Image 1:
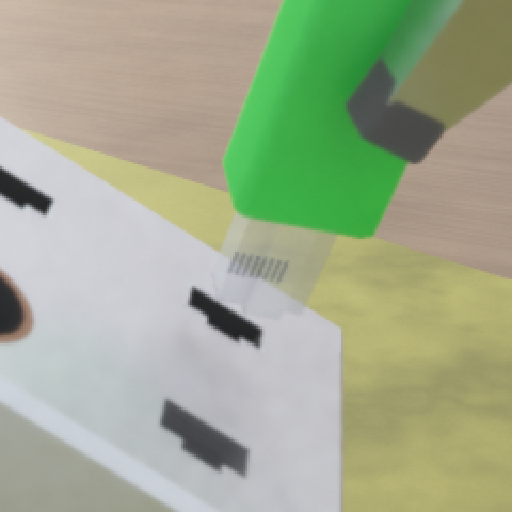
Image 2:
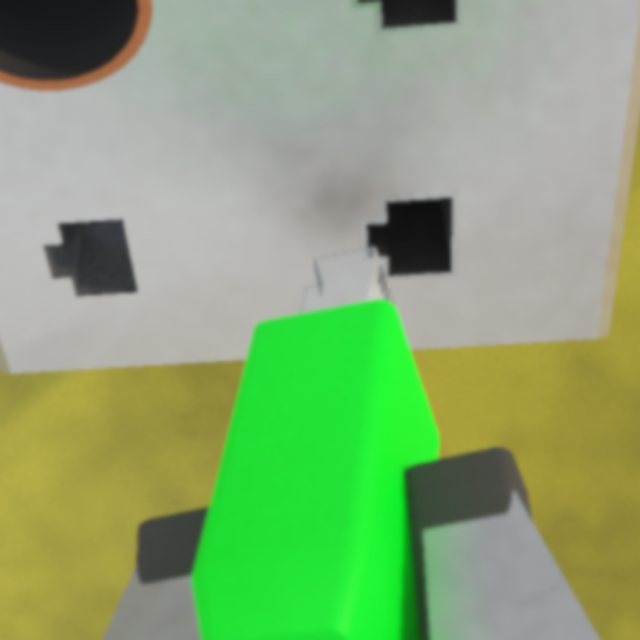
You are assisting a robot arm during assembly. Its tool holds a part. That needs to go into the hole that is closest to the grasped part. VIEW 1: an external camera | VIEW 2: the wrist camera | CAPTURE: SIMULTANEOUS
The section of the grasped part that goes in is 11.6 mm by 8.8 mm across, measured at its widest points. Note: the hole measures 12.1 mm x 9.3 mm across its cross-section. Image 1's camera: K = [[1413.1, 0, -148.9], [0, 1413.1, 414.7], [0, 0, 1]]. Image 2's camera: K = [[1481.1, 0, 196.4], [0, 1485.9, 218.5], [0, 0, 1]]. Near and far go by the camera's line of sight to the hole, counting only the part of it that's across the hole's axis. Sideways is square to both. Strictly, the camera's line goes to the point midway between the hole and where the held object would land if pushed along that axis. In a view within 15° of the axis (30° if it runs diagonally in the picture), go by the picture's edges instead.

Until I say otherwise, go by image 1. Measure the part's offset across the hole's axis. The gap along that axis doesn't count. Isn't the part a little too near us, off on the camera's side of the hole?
Yes

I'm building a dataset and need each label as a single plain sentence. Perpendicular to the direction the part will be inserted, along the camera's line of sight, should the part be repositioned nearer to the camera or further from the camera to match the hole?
It should be repositioned further from the camera.

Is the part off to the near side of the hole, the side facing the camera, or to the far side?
near

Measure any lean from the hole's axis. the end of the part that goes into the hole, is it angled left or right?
right

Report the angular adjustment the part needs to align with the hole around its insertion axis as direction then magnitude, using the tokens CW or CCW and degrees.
CW 15

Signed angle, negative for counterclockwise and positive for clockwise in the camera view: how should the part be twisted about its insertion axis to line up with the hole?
15°

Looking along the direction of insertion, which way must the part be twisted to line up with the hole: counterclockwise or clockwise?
clockwise

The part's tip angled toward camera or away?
away

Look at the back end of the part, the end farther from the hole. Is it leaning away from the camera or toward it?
Toward it

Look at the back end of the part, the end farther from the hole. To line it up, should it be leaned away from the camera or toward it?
Away
